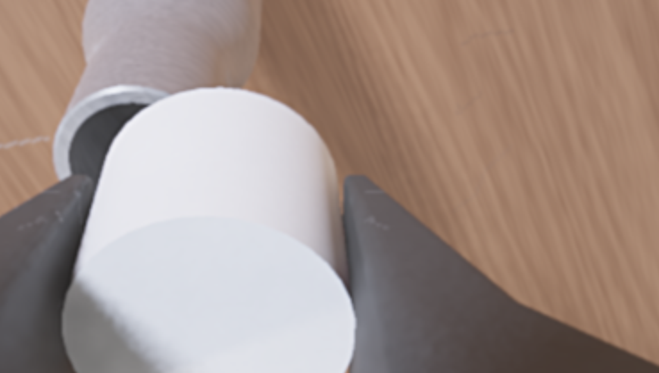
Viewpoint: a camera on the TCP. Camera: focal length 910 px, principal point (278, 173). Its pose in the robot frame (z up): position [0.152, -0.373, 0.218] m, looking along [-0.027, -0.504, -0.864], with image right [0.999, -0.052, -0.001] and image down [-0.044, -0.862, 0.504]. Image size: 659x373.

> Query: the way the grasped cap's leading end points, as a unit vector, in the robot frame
[-0.01, 0.02, -1.00]

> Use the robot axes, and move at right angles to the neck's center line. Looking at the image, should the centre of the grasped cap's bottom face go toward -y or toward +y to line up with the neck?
+y

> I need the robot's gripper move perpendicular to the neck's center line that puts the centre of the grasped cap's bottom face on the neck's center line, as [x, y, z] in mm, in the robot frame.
[-8.2, 1.1, 0.0]

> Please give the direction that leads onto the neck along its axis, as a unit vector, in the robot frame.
[0.00, 0.00, -1.00]
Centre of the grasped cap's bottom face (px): (220, 192)
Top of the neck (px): (137, 164)
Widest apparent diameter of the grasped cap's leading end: 233 px
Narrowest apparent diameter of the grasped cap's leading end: 195 px
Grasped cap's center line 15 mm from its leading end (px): (212, 295)
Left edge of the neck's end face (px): (53, 148)
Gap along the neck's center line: 4 mm
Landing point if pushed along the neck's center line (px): (223, 169)
